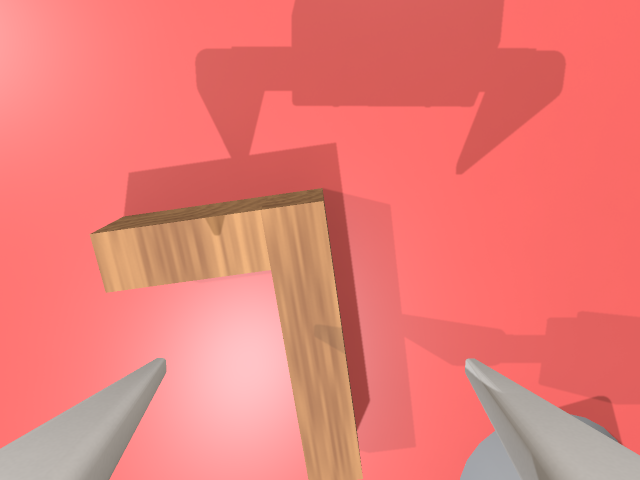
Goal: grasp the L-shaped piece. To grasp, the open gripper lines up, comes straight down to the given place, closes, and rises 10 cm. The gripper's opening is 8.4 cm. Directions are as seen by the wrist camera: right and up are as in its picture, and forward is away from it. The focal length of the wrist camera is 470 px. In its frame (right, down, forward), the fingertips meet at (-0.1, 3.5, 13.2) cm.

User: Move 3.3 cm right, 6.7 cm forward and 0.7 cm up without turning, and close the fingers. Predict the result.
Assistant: A finger hits the L-shaped piece on the way in.
